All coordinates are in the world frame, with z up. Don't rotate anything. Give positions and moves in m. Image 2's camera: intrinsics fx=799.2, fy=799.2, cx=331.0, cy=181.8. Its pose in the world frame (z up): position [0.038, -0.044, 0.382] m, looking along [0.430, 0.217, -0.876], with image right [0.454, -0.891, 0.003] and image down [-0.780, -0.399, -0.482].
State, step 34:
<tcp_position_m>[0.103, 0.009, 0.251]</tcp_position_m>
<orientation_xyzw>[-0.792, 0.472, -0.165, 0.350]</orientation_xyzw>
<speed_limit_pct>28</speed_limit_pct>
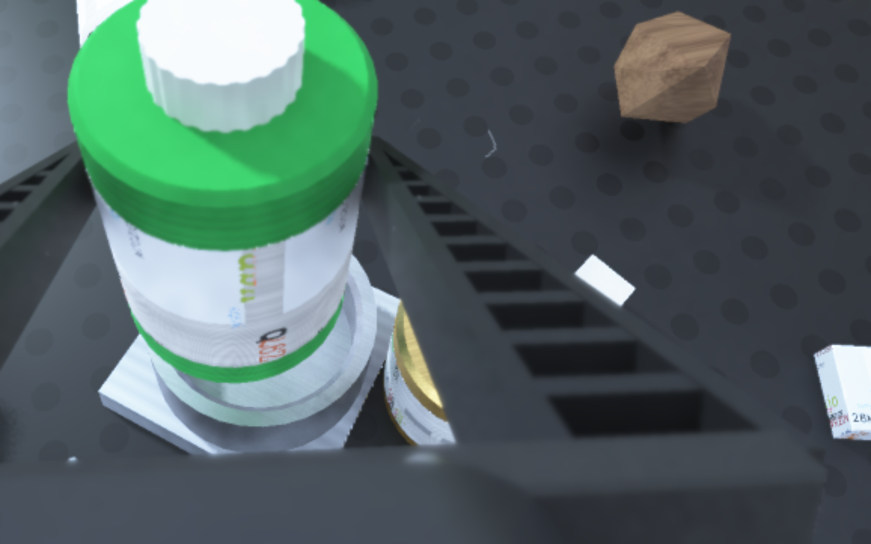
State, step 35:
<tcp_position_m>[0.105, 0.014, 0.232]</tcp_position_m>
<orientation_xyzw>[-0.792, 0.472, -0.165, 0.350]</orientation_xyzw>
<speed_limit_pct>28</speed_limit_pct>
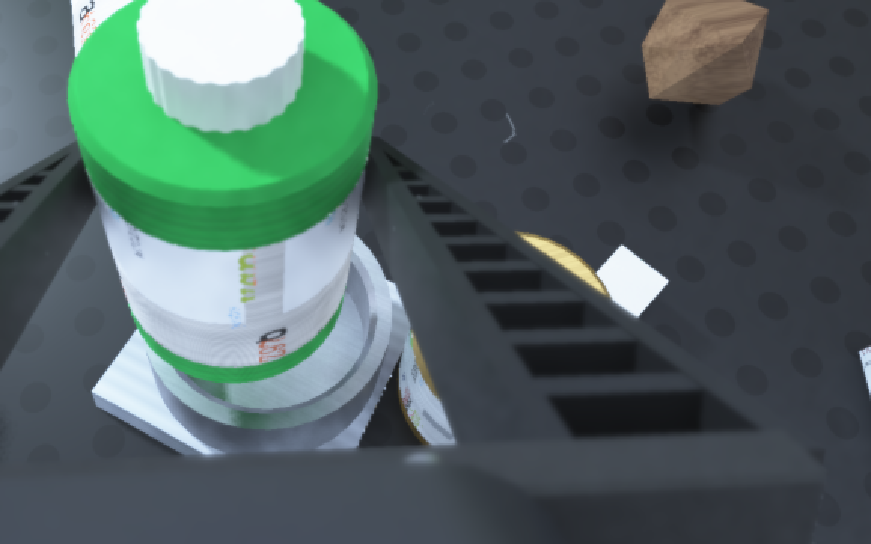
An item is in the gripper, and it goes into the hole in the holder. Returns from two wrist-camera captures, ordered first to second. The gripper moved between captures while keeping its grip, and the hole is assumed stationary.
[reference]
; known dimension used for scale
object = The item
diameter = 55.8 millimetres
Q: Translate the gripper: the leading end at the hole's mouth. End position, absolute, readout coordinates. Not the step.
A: [0.111, 0.010, 0.205]
